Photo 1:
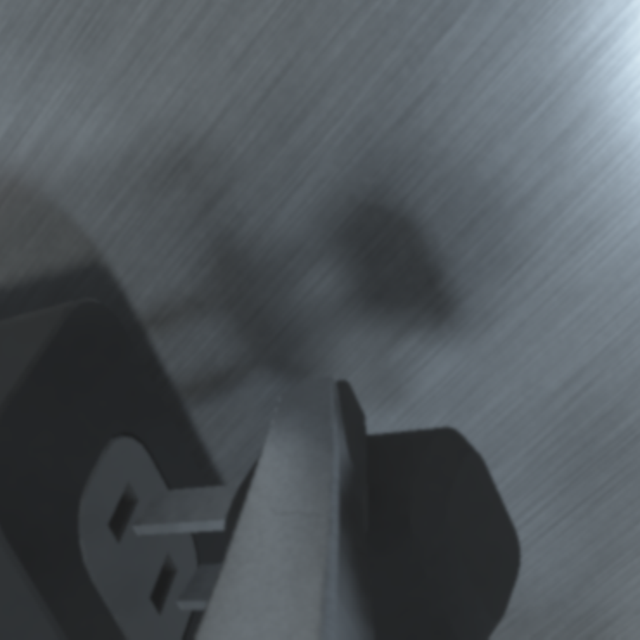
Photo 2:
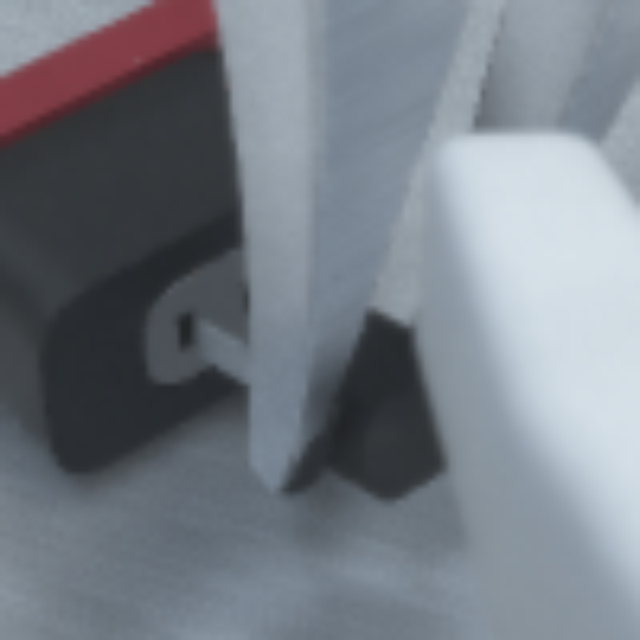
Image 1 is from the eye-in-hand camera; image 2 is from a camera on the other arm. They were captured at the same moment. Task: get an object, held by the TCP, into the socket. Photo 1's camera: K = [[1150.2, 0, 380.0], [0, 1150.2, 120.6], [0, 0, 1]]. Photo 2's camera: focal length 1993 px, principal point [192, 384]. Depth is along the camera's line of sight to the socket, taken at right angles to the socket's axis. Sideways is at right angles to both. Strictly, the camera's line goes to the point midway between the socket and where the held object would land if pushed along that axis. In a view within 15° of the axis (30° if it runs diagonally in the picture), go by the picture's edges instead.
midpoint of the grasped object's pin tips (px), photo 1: [167, 550]
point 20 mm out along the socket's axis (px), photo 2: [297, 385]
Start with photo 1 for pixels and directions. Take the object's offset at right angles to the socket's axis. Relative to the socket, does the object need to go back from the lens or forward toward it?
Back from the lens, 1.0 mm.
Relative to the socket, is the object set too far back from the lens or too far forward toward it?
Too far forward toward the lens, 1.0 mm.
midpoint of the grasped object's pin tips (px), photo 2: [233, 320]
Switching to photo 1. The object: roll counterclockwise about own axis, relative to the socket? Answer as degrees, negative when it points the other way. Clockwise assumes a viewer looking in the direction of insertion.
-2
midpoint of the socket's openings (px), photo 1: [144, 548]
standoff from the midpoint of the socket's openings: 3.9 mm
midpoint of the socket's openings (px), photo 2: [218, 313]
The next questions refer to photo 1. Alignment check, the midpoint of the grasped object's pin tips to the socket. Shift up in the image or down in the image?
up
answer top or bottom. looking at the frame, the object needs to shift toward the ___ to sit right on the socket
top
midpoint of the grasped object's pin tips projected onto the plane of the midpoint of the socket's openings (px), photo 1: [140, 555]
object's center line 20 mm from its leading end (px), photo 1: [291, 544]
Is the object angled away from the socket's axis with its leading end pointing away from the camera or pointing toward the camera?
away
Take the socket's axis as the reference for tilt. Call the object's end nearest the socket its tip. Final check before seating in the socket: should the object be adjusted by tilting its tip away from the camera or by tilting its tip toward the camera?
It should be adjusted by tilting its tip 12° toward the camera.
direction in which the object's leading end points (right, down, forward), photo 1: [-0.85, 0.22, 0.48]
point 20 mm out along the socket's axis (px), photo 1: [280, 520]
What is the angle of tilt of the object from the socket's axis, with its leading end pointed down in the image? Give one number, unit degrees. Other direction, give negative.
-6
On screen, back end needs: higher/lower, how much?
Higher, 6°
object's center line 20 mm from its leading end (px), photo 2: [316, 367]
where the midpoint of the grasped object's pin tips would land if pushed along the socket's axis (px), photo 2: [218, 307]
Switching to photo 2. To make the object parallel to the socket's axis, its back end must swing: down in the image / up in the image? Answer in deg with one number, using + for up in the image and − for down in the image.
-9
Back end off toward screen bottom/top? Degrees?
Toward screen top, 9°
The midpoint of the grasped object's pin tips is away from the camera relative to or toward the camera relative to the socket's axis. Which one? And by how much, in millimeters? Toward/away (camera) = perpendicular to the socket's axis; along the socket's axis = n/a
toward, 1.2 mm
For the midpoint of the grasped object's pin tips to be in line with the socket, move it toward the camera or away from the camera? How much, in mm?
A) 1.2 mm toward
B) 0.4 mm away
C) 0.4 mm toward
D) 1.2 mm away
D
